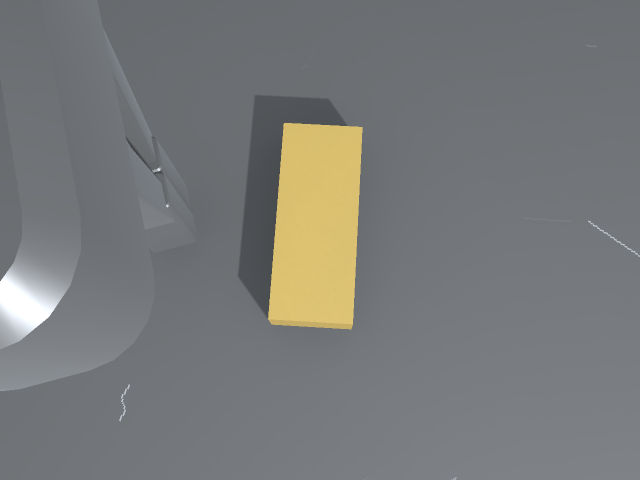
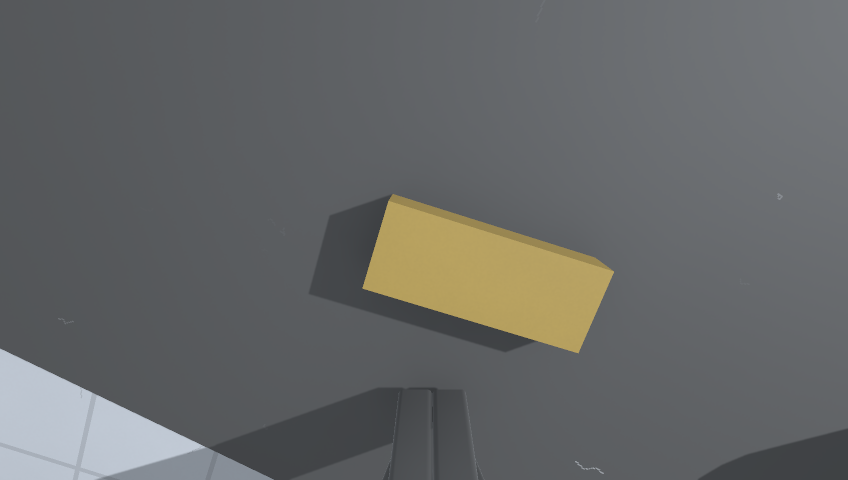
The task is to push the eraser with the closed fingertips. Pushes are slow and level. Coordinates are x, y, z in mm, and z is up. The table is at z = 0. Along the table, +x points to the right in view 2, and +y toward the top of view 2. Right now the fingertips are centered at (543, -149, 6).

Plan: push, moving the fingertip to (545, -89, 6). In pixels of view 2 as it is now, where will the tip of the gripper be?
(441, 206)

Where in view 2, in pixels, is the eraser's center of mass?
(484, 272)

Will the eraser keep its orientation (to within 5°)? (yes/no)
no
